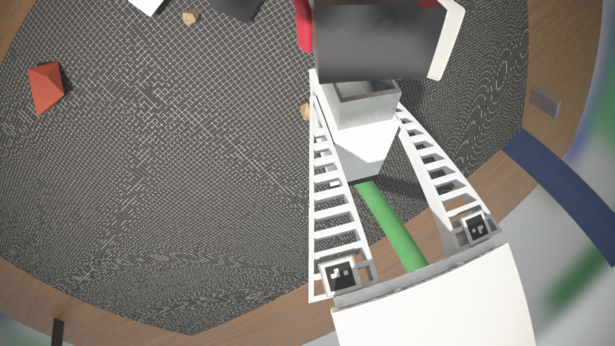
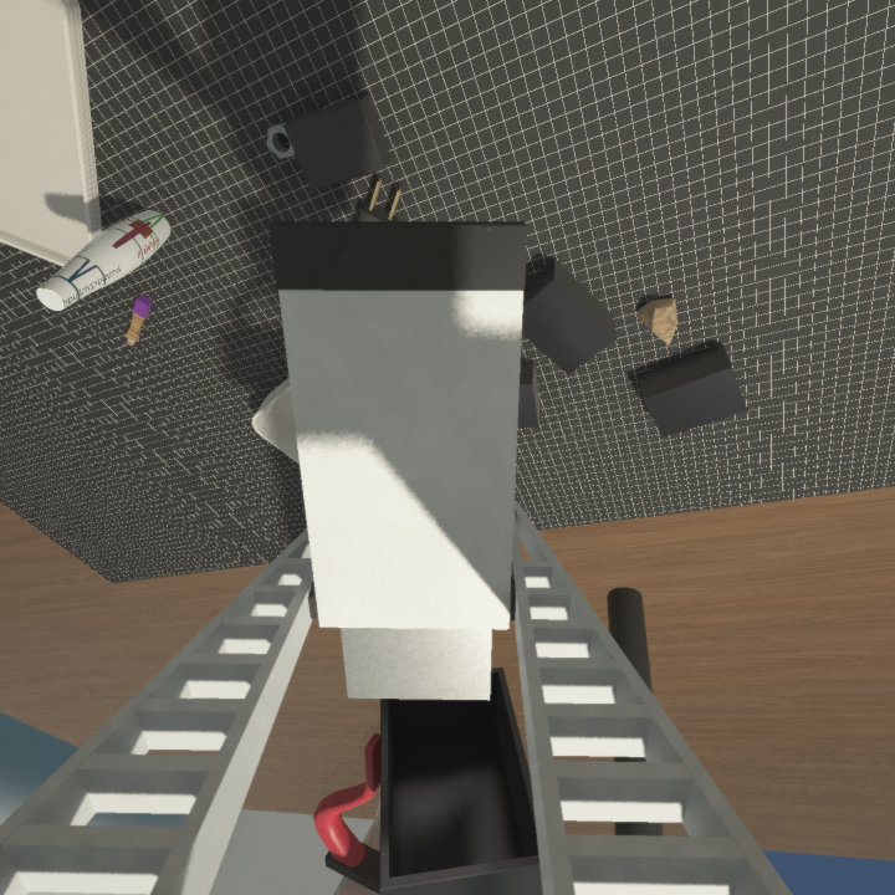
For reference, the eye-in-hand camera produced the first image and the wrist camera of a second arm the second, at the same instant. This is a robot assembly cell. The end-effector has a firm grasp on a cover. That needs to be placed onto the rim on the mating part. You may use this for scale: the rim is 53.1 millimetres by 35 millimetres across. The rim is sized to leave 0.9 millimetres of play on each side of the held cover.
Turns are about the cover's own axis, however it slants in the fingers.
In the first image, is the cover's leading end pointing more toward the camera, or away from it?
away
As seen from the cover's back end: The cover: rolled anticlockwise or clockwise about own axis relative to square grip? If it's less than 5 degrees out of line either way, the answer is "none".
clockwise
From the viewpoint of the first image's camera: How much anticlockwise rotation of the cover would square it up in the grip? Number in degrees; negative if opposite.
30
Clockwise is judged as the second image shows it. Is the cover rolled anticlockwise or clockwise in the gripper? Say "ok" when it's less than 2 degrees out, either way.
anticlockwise
